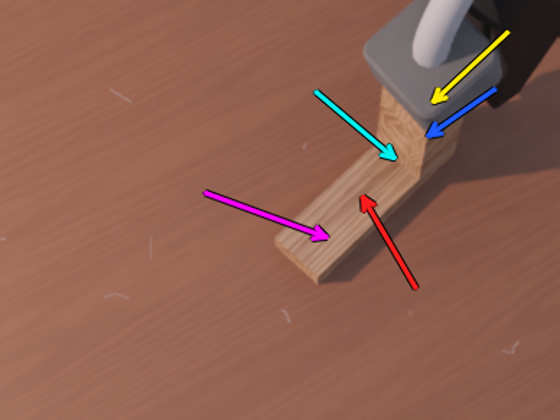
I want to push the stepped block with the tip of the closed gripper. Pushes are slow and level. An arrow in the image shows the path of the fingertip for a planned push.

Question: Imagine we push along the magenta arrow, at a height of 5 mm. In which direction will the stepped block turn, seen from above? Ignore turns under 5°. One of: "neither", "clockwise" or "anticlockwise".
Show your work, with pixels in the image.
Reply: The push goes from (205, 193) to (325, 237).
In the image, it goes mostly right.
The center of mass is at (399, 146). Projected to the push's height, it's at (396, 165).
The push's line passes below the center of mass.
Pushing right, below the center of mass, turns it counterclockwise.
Answer: anticlockwise
